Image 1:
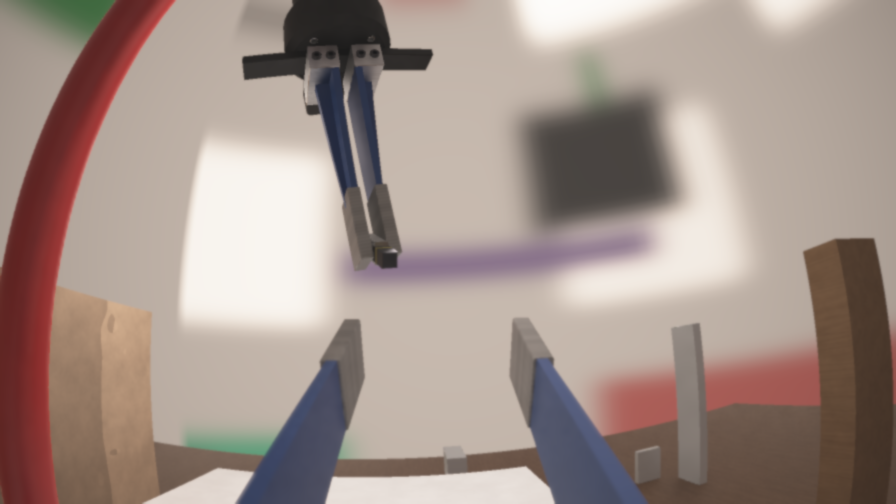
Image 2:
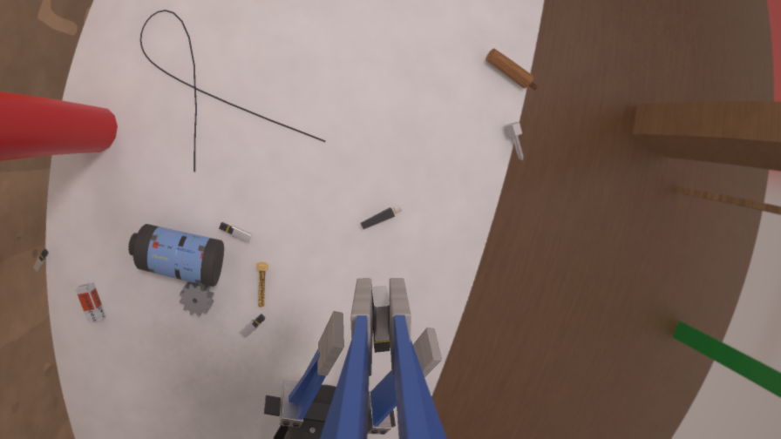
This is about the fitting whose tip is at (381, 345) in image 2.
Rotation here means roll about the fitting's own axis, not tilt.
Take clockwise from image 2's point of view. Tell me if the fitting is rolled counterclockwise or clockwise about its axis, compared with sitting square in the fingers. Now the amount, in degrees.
counterclockwise, 6°
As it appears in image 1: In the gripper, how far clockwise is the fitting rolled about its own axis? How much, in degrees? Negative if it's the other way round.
+6
